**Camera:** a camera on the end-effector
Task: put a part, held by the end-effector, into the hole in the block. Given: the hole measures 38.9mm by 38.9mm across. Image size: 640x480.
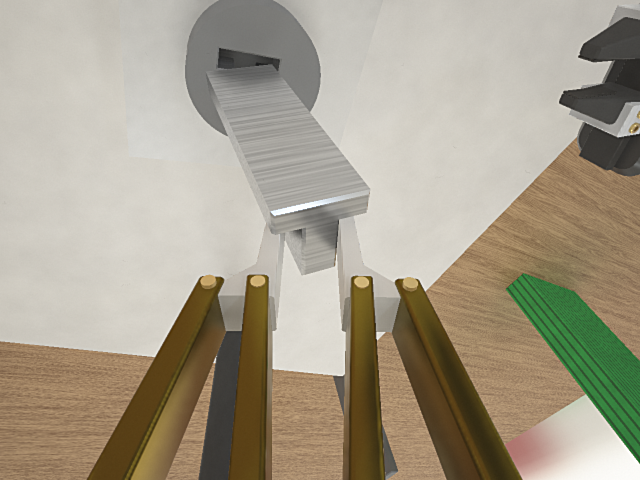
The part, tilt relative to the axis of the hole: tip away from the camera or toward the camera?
Toward

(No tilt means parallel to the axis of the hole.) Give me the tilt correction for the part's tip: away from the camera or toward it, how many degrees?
Away from the camera, 4°

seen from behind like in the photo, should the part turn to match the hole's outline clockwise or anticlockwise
clockwise

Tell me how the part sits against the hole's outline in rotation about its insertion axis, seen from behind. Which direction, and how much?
Counterclockwise, 13 degrees

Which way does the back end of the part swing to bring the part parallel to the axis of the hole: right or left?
Left
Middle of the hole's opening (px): (246, 84)
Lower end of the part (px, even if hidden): (242, 99)
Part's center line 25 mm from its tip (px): (252, 118)
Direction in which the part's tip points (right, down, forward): [-0.37, -0.66, 0.66]
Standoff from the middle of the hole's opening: 28.0 mm
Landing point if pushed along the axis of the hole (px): (239, 82)
